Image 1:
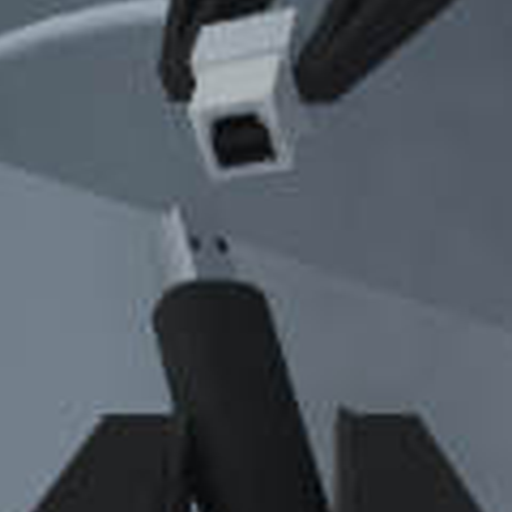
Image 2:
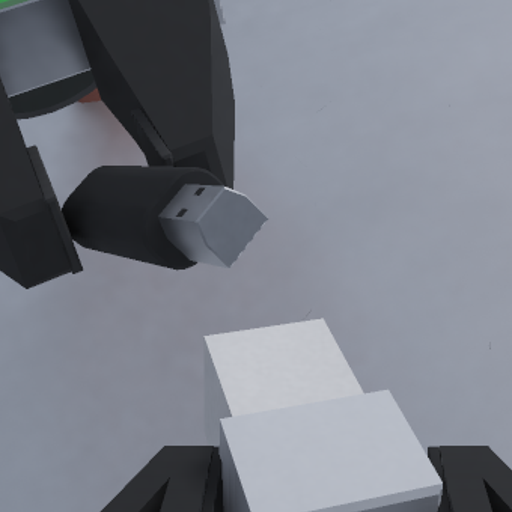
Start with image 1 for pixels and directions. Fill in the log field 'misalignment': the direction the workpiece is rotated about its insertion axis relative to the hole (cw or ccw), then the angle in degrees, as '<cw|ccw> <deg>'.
cw 39

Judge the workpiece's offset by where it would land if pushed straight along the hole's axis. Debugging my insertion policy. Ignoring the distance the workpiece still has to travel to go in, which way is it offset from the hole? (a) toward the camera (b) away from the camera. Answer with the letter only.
a

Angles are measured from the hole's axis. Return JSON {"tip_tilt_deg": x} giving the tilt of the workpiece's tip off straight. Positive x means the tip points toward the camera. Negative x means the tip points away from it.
{"tip_tilt_deg": 13}

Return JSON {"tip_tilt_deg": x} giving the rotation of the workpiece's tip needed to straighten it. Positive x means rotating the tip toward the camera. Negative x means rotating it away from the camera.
{"tip_tilt_deg": -13}

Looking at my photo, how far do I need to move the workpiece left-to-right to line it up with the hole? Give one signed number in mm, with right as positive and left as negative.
+4 mm

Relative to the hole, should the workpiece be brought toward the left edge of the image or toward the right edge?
It should be brought toward the right edge.

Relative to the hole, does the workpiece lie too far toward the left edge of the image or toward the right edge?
It lies too far toward the left edge.

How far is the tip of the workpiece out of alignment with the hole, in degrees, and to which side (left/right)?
24 degrees, left
